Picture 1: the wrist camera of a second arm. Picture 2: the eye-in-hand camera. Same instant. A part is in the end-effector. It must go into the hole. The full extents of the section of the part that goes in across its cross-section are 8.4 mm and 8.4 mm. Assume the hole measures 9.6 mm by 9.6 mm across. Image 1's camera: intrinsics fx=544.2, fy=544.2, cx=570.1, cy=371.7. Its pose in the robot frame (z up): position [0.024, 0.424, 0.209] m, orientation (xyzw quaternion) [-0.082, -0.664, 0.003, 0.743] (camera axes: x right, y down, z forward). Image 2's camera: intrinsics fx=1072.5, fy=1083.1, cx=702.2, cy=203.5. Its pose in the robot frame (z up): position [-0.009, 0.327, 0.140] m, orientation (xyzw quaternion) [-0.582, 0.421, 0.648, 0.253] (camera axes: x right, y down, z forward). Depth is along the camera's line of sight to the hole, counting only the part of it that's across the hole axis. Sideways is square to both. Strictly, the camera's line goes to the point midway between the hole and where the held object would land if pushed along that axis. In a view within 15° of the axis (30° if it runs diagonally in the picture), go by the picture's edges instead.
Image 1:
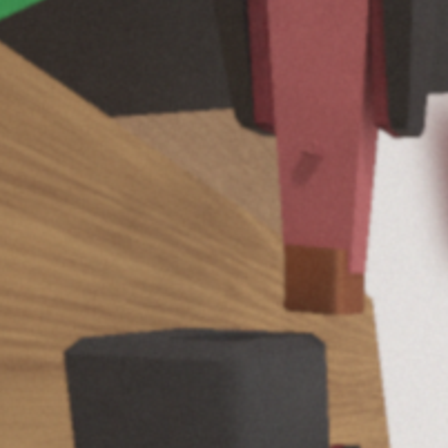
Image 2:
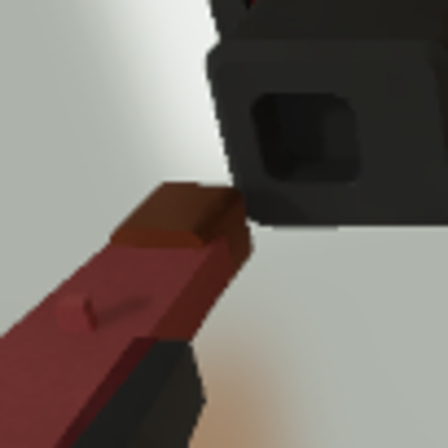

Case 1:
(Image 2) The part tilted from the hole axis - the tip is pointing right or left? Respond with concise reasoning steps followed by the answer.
Tip at [207, 219]
30 mm back along its center line: [24, 431]
If it were straight, that would be at [47, 432]
The difference has a component of 20.0 px left
At about 14.96 px/mm, that's 20.0 / 14.96 = 1.3 mm
Its rear end leans asin(1.3 / 30) = 2° that way, so its tip points right
Final answer: Right

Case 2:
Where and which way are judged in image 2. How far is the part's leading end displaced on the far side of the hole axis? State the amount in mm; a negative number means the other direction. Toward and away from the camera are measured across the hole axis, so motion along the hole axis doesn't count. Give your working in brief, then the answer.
Image 2: tip at [207, 219], hole at [308, 140]
Image 1: tip at [325, 312], hole at [225, 336]
Let g be the gap along the axis, d the offset away from image 2's camera, and s the offset to the right in image 2
s ≈ -3.3 mm
In image 2 it looks 11.4 mm out along the axis: 0.53 g + 0.84 d + 0.02 s = 11.4
In image 1 it looks 3.1 mm out along the axis: 1.0 g + 0.02 d + 0.1 s = 3.1
Solving: g = 3.2 mm, d = 11.6 mm
Final answer: +11.6

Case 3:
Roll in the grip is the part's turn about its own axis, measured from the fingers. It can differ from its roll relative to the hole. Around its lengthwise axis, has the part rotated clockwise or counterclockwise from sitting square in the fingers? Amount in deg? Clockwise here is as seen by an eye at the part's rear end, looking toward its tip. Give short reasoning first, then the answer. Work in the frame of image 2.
Across its tip, its midline runs from [166, 217] to [248, 220]
Square in the fingers, that would run from [166, 217] to [248, 220]
So it's rolled about 0°
Final answer: 0 deg
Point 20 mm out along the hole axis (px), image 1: [214, 176]
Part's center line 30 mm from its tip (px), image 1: [329, 83]
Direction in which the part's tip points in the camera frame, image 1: [-0.09, 0.98, 0.17]
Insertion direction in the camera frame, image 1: [-0.03, 0.99, 0.16]
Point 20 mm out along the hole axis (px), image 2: [232, 253]
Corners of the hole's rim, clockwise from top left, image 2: [248, 94], [350, 94], [365, 184], [268, 184]
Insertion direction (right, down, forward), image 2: [-0.01, -0.50, 0.87]
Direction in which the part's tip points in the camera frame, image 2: [0.04, -0.50, 0.87]
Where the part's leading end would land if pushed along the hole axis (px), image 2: [219, 202]
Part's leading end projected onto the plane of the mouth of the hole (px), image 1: [326, 334]
